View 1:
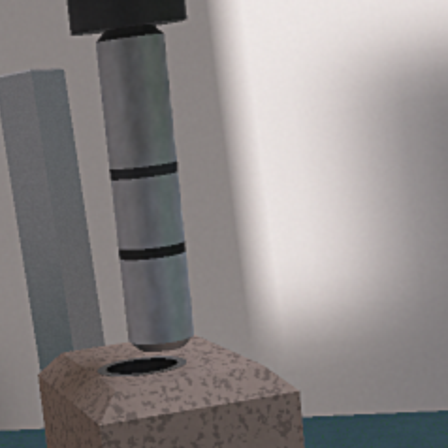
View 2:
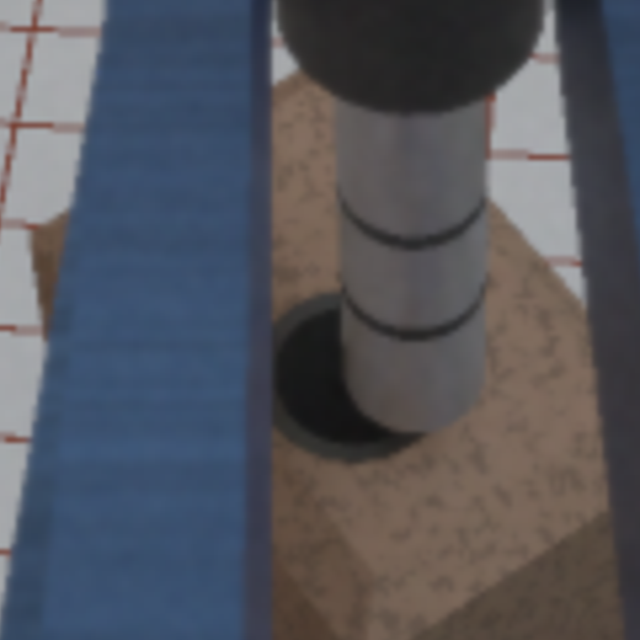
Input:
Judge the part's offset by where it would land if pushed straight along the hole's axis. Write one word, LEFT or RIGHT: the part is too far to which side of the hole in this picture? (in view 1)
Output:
RIGHT
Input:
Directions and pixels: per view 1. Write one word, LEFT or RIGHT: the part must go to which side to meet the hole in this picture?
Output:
LEFT
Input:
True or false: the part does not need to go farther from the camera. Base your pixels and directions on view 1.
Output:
False
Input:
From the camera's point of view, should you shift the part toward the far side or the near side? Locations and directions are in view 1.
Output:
The far side
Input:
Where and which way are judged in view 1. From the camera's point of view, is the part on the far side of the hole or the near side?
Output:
The near side
